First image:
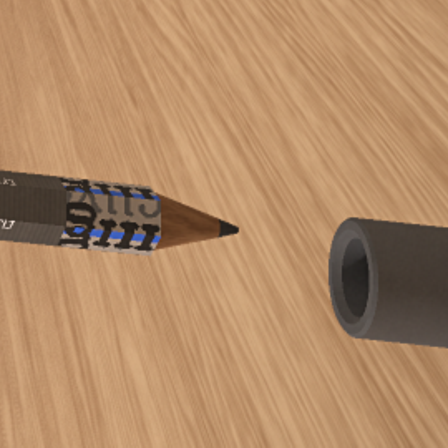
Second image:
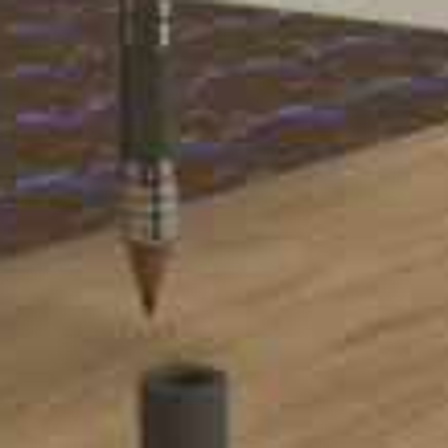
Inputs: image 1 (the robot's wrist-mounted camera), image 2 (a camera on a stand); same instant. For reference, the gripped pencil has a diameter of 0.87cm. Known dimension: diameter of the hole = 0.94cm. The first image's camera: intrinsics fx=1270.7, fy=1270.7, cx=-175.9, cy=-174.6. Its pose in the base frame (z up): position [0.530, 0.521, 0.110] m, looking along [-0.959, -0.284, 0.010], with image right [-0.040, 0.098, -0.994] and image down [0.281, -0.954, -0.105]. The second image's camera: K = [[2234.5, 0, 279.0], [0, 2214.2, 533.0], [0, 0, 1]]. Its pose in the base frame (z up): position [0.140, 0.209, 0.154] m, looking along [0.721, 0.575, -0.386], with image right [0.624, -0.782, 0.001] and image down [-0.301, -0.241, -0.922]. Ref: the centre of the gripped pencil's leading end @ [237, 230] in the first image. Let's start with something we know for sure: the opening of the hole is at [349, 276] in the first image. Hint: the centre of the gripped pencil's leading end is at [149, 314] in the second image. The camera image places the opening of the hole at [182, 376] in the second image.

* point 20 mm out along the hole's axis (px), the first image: [189, 259]
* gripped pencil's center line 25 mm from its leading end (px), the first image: [50, 210]
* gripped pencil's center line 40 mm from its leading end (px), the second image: [148, 50]
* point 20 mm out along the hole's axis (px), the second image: [180, 254]
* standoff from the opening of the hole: 12.0 mm
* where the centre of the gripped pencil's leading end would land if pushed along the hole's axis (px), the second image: [150, 388]
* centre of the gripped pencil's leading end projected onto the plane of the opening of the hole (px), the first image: [329, 240]
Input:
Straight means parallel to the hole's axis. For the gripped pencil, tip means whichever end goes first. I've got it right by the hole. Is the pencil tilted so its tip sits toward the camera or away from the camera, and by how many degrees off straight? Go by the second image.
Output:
Tip toward the camera, 5°
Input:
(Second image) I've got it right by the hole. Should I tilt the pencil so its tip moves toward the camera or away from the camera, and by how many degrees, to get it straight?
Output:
Tip away from the camera, 5°
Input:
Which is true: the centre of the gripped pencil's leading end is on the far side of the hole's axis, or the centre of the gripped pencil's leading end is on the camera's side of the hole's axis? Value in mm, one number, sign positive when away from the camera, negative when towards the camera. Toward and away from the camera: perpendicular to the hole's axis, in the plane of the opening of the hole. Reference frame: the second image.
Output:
-5.6
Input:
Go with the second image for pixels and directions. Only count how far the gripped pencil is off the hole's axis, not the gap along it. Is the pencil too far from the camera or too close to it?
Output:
Too close to the camera, by 5.6 mm.
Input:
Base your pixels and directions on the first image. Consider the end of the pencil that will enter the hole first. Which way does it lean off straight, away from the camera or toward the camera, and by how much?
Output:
Away from the camera, 5°
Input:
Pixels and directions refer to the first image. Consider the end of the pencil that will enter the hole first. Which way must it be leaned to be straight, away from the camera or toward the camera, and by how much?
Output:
Toward the camera, 5°
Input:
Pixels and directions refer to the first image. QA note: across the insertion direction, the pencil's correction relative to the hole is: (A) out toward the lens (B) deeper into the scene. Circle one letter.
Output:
A
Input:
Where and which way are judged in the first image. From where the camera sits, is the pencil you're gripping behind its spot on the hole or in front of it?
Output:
Behind
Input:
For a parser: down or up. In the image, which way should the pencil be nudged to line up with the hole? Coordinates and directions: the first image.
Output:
down
